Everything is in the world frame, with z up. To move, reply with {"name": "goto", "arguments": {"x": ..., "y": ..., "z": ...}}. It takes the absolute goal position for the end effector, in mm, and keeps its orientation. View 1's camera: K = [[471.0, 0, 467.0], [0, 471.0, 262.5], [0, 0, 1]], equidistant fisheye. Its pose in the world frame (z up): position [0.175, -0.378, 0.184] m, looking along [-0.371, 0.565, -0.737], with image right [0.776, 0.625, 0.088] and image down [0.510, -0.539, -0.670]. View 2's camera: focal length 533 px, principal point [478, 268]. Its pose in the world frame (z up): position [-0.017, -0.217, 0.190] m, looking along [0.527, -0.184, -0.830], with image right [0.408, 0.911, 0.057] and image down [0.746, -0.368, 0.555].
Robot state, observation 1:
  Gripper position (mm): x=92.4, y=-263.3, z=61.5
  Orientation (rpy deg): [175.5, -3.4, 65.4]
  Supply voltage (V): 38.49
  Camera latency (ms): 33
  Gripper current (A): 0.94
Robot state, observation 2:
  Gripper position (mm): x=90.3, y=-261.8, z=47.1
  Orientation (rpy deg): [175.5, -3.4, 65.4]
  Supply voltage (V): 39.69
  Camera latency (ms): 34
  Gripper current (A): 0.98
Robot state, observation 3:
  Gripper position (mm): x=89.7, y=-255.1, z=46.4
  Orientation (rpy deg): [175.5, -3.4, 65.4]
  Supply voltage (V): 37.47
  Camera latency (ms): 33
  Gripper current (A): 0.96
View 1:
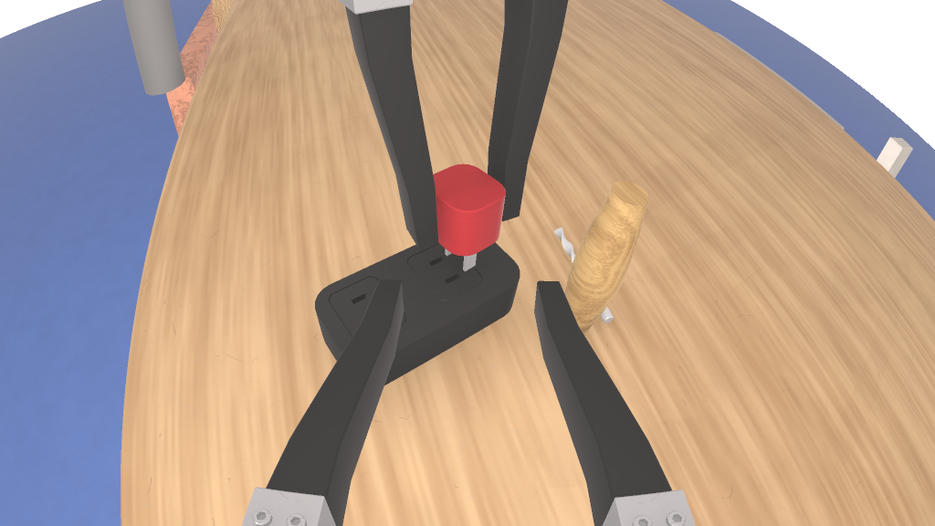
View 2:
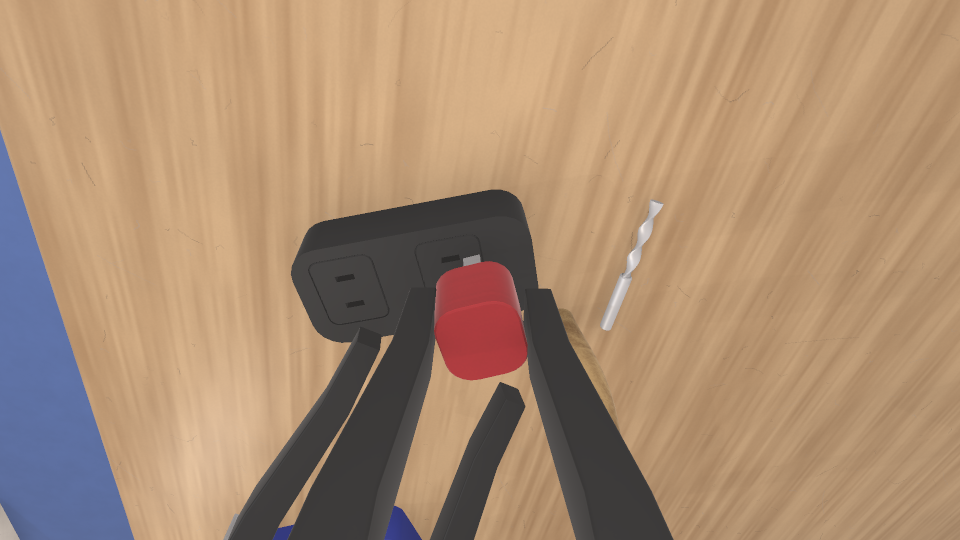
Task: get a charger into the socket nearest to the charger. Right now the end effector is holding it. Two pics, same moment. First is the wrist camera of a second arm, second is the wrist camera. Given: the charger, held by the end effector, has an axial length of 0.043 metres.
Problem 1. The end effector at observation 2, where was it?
x=90.3, y=-261.8, z=47.1
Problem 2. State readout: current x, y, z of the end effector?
x=89.7, y=-255.1, z=46.4
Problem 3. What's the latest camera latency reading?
33 ms
